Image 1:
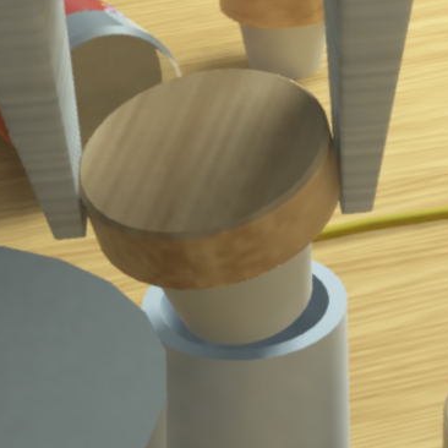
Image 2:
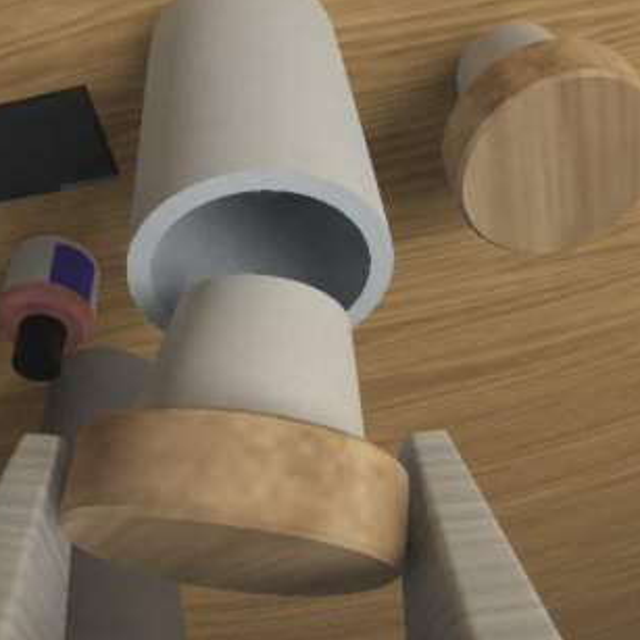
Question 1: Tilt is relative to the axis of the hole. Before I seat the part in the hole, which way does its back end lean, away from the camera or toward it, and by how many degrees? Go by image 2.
Away from the camera, by 11 degrees.

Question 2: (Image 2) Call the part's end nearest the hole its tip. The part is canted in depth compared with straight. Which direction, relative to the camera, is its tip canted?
Toward the camera

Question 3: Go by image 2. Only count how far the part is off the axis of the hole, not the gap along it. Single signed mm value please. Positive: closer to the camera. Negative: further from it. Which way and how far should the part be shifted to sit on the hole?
5.3

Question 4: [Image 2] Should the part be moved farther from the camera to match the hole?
No

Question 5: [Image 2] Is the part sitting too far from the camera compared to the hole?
Yes

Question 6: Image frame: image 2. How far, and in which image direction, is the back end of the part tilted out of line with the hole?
10° to the left

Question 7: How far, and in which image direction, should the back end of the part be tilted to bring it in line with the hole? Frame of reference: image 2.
10° to the right

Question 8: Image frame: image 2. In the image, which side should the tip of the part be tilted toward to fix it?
Left
